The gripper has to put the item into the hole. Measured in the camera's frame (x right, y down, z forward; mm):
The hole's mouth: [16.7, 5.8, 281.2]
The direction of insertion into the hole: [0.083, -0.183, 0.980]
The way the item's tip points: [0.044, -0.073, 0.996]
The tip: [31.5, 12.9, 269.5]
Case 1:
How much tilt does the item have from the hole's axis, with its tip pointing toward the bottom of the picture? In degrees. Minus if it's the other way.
6

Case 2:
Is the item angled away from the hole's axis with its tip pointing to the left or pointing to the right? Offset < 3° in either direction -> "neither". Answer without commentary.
neither

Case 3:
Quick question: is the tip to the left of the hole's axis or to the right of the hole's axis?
Right

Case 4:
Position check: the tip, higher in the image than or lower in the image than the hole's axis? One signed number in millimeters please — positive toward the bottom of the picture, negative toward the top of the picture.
5
